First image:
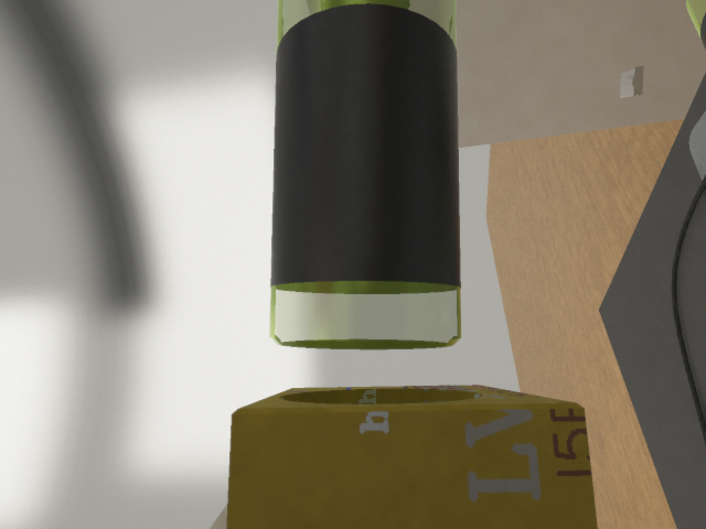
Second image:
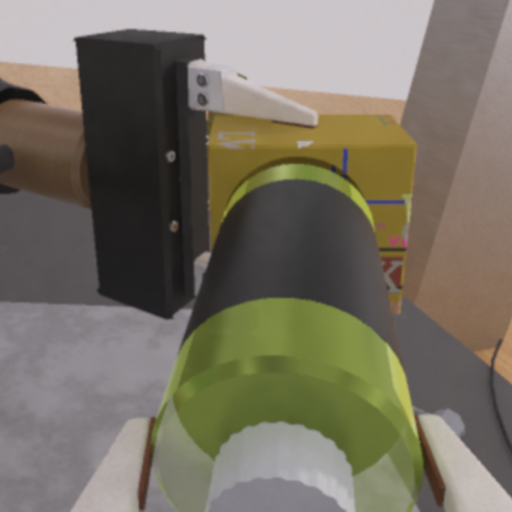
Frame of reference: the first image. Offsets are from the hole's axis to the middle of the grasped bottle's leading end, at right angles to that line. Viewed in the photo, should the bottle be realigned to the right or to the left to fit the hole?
Right

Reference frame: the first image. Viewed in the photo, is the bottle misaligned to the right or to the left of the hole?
Left

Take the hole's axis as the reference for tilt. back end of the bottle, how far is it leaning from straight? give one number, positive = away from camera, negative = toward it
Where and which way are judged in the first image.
-5.8°
